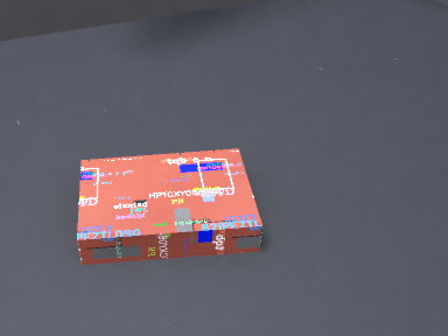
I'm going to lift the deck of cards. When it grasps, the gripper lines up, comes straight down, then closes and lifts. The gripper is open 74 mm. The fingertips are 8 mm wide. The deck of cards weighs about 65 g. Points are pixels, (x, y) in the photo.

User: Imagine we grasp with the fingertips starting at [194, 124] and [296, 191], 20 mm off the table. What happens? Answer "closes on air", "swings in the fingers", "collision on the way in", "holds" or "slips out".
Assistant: closes on air
